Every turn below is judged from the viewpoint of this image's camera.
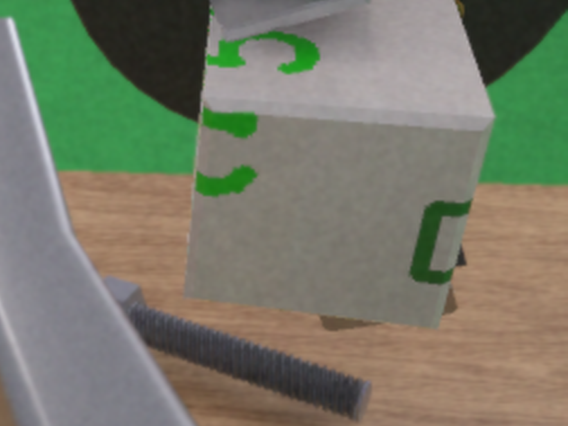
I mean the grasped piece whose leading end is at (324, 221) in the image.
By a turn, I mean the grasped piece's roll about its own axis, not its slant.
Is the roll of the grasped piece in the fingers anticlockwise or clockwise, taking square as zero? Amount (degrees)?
21.9° clockwise
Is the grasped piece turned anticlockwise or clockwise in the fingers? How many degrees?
21.9° clockwise
